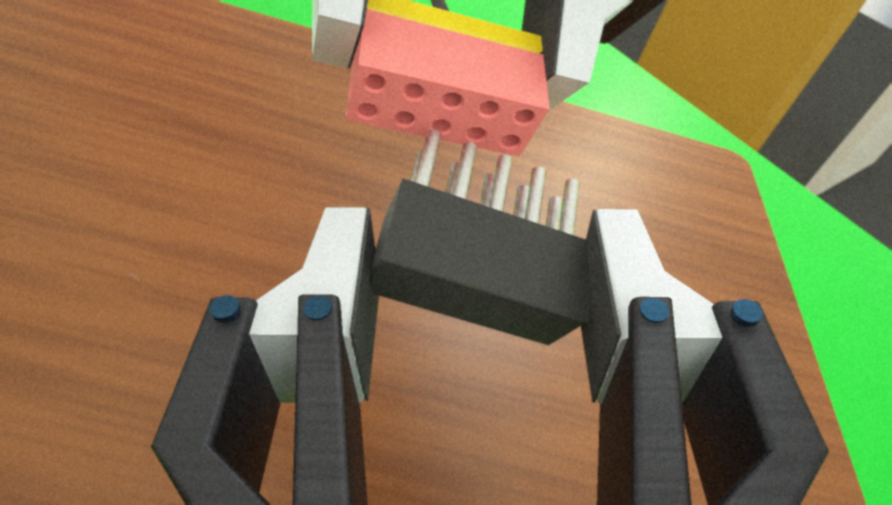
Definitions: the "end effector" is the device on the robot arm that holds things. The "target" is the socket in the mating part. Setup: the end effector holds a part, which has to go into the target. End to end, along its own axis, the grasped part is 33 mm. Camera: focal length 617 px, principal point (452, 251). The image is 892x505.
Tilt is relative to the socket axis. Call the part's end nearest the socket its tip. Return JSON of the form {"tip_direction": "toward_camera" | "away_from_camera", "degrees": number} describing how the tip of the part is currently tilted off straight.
{"tip_direction": "toward_camera", "degrees": 3}

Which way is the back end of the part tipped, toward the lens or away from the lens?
Away from the lens

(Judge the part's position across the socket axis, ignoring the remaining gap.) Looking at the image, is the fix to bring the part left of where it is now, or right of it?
The fix is to bring it left.

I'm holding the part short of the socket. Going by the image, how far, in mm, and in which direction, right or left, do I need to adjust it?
10.8 mm, left

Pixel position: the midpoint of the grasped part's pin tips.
(498, 168)

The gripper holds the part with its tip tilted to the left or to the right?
The tip is tilted to the right.

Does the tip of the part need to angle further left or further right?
Further left

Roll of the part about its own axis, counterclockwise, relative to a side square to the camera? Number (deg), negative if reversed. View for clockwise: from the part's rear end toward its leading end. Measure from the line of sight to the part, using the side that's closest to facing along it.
-16

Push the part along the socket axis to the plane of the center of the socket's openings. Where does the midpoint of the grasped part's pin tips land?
(497, 148)

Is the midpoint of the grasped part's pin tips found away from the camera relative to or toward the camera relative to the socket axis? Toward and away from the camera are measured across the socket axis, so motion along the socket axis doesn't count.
away

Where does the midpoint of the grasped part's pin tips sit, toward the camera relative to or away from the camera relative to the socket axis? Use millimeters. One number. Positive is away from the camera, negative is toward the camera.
11.3

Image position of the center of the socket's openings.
(446, 114)

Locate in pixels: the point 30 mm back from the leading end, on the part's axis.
(475, 291)

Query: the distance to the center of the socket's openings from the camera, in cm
13.2 cm

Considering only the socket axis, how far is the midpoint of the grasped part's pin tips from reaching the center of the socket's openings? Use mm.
5.7 mm

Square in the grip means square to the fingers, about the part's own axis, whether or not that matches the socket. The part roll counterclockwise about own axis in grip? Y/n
no
